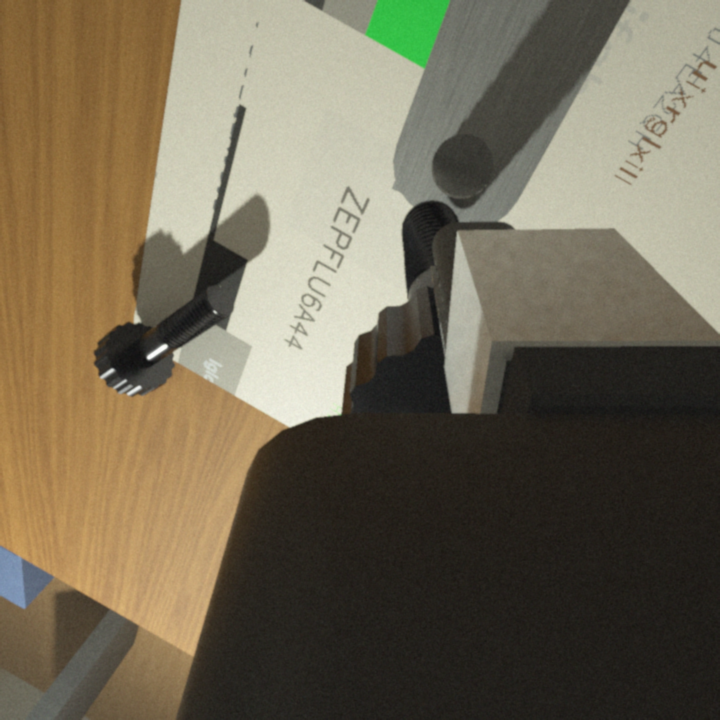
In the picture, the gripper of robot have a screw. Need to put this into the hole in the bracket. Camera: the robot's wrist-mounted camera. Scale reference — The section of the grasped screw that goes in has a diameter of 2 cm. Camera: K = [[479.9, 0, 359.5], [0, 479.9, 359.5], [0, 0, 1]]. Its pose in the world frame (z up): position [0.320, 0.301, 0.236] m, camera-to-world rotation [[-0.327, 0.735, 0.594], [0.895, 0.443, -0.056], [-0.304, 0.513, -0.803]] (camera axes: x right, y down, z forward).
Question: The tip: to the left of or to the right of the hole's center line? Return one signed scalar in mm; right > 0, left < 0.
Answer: -7.7
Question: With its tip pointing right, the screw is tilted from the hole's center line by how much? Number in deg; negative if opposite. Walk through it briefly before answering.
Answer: Tip at [429, 227]
10 mm back along its center line: [432, 238]
If it were straight, that would be at [424, 235]
The difference has a component of 7.9 px right
At about 3.01 px/mm, that's 7.9 / 3.01 = 2.6 mm
Its rear end leans asin(2.6 / 10) = 15° that way, so its tip points left
=> -15
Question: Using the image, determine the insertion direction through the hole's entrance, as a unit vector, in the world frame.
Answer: [0.00, 0.00, -1.00]
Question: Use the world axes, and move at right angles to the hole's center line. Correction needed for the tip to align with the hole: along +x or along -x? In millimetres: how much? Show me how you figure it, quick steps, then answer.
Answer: Move right ≈ 7.7 mm, along [-0.34, 0.94, 0.00]
Move toward the bottom of the picture ≈ -18.4 mm, along [0.94, 0.34, 0.00]
x: 7.7 × -0.34 + -18.4 × 0.94 = -19.9 mm
=> 19.9 mm -x
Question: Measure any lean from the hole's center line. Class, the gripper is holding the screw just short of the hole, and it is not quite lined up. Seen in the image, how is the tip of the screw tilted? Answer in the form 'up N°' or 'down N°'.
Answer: up 5°
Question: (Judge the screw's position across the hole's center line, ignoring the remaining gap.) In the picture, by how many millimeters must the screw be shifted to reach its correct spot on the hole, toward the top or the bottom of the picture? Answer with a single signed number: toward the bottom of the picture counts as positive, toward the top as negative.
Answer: -18.4 mm
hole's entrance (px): [461, 167]
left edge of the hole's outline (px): [431, 165]
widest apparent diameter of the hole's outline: 65 px
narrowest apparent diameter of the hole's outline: 61 px
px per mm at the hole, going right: 3.0
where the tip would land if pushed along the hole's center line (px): [434, 219]
